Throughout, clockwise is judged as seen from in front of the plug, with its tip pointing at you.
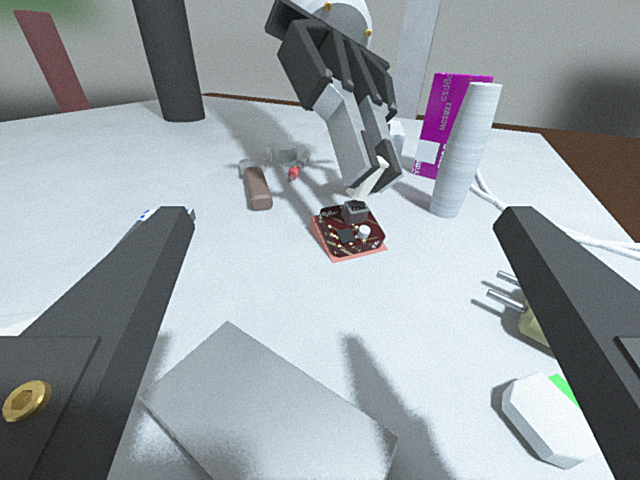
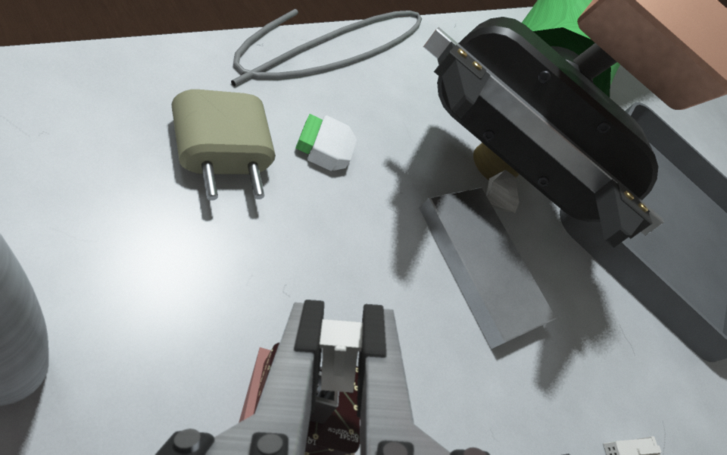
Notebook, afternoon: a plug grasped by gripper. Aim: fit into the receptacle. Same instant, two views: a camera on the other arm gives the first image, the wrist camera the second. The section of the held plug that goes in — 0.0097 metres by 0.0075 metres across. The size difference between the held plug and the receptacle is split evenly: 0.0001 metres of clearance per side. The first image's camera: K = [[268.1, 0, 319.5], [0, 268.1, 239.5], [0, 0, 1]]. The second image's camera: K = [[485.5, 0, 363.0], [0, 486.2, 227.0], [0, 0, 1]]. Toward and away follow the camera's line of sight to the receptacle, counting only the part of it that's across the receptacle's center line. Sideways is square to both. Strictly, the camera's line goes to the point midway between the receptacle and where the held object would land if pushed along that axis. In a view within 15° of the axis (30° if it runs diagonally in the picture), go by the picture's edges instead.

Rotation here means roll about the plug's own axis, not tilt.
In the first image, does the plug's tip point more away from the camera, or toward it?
away

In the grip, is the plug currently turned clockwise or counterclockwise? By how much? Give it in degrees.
counterclockwise, 0.6°

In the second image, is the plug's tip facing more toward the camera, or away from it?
away
